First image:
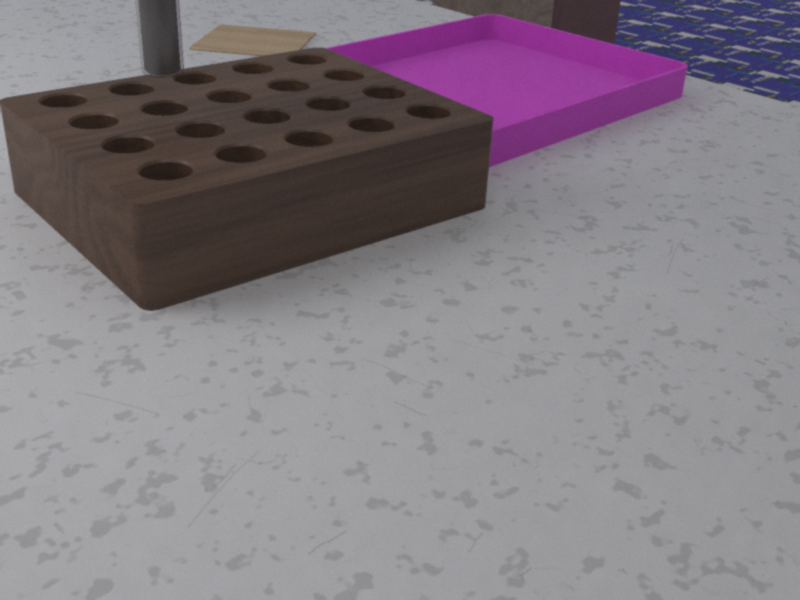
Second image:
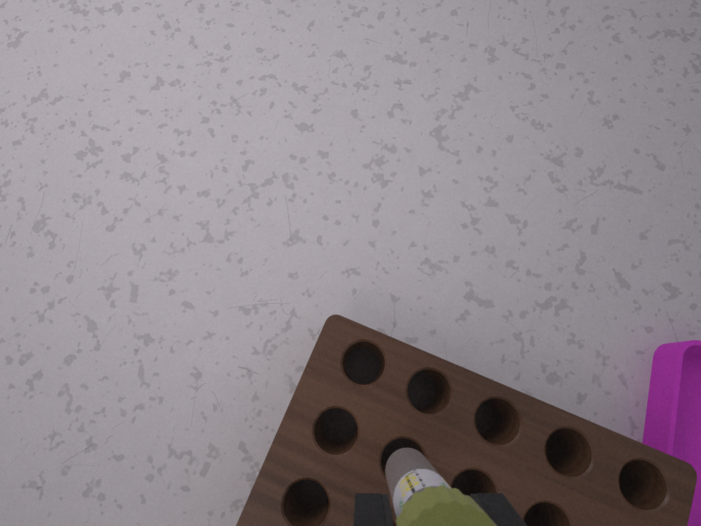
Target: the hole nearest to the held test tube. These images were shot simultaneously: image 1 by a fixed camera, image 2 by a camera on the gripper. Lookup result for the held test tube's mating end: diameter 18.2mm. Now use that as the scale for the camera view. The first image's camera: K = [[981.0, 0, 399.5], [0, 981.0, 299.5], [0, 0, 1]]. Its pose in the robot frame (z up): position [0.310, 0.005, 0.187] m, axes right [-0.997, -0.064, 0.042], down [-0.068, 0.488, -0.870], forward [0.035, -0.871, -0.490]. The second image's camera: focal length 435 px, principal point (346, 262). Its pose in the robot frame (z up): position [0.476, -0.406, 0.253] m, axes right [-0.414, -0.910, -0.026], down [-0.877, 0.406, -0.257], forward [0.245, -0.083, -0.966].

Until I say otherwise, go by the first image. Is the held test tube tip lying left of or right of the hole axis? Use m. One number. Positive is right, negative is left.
0.0004

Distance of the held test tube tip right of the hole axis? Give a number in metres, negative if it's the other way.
0.0004
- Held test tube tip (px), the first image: (163, 72)
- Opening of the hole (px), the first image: (164, 107)
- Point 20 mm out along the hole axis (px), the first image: (161, 63)
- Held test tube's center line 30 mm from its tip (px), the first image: (157, 2)
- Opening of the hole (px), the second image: (403, 462)
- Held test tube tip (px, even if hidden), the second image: (407, 471)
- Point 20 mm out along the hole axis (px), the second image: (408, 471)
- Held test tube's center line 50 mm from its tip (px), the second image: (425, 505)
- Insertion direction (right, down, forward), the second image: [0.03, 0.26, 0.97]
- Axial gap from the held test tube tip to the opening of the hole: 0.0161 m
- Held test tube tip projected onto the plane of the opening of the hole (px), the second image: (403, 463)
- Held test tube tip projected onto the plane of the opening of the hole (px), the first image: (165, 107)

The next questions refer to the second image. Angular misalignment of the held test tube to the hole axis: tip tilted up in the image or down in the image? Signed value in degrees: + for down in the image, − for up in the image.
0
